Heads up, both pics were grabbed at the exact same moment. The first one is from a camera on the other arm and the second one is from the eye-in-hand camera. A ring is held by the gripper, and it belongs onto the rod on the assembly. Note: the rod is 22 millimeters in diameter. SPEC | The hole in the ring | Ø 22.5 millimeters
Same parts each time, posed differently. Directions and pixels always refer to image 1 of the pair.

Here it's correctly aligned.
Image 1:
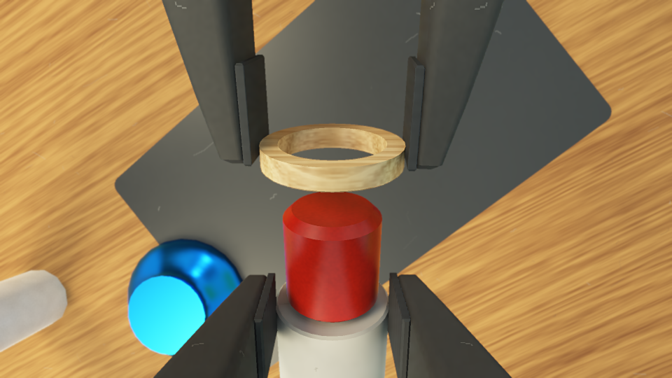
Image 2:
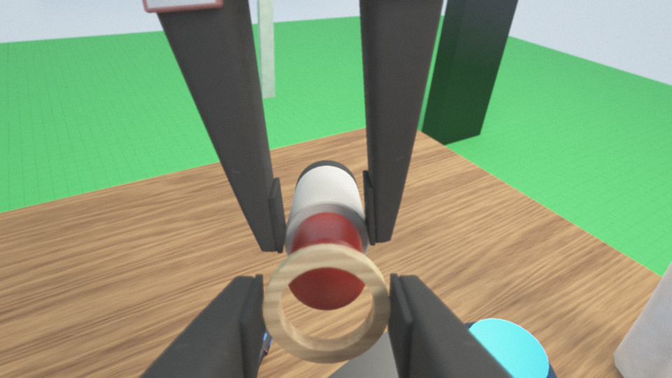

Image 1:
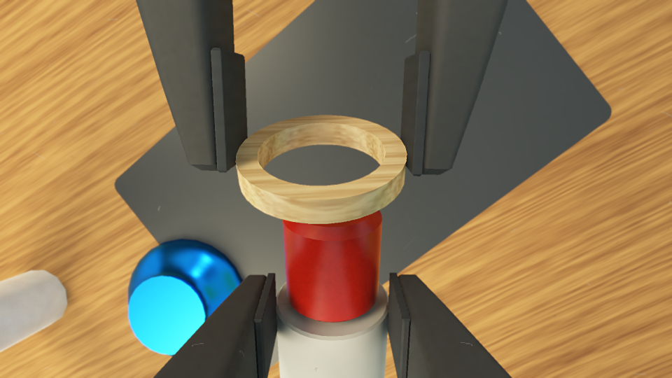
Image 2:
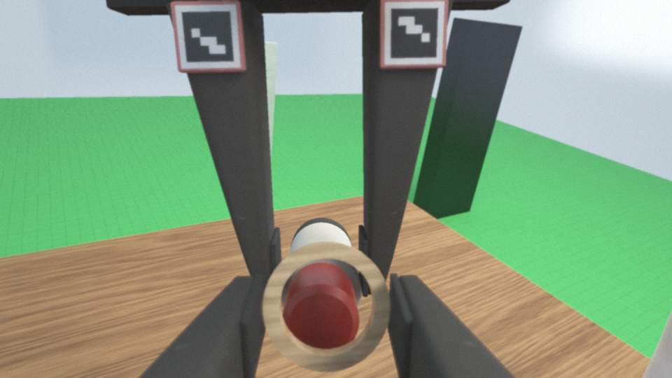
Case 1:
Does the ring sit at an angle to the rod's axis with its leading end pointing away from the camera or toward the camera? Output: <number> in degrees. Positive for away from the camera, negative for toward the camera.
11
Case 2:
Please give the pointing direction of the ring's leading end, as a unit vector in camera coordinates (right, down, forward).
[0.01, 0.83, 0.56]

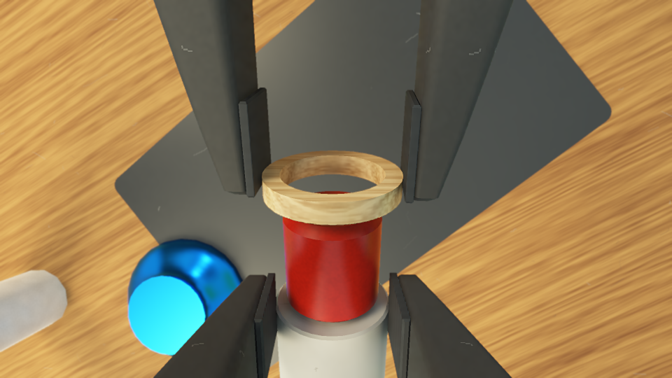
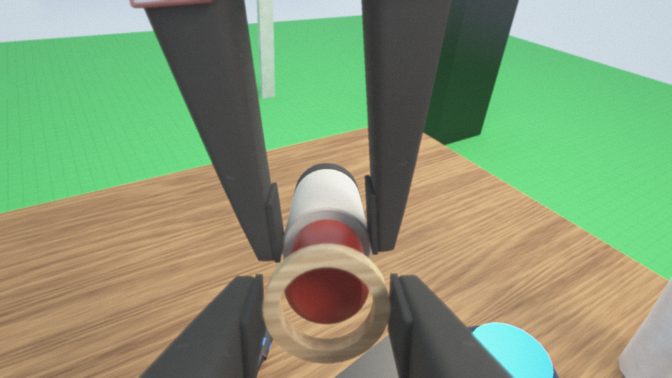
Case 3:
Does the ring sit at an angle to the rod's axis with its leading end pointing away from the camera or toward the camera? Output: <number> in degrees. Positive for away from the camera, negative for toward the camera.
0
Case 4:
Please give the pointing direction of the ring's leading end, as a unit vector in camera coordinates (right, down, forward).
[0.00, 0.92, 0.40]
